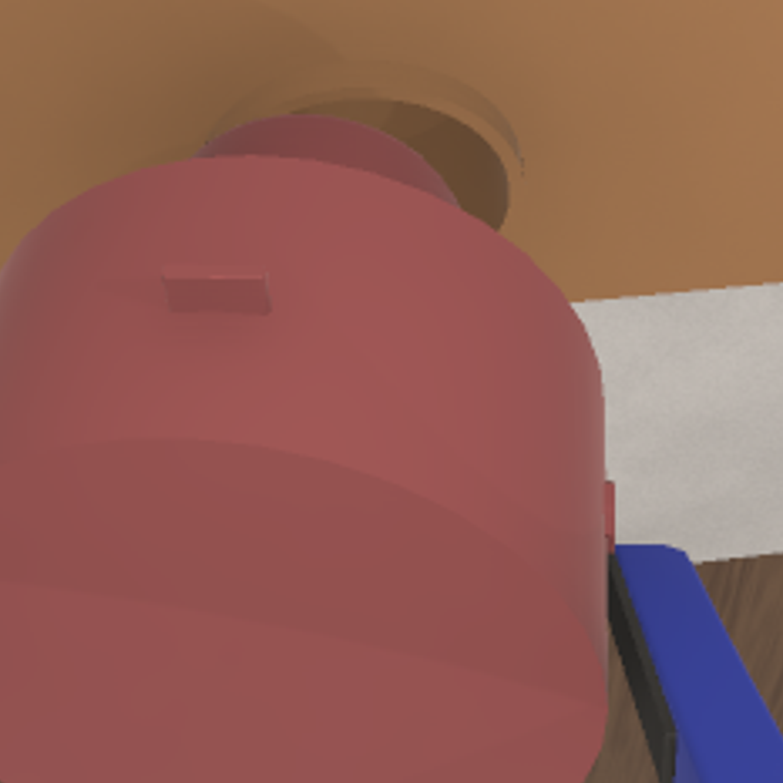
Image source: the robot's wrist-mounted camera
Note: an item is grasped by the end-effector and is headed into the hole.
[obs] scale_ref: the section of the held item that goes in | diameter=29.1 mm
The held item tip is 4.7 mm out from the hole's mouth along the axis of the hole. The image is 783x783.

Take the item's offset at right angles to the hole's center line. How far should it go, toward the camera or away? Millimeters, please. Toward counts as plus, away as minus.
-2 mm

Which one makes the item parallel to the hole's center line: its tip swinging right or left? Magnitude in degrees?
left, 8°

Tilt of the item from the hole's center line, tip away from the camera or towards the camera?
away

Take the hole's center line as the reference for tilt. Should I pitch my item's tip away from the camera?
No.

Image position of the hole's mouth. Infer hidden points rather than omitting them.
(361, 202)

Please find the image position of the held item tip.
(316, 225)

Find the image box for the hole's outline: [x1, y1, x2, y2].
[213, 98, 509, 296]

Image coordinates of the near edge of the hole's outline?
(357, 98)

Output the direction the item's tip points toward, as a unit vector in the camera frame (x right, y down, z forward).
[0.15, -0.59, 0.80]

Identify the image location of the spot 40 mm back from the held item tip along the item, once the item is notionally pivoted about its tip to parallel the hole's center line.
(330, 609)
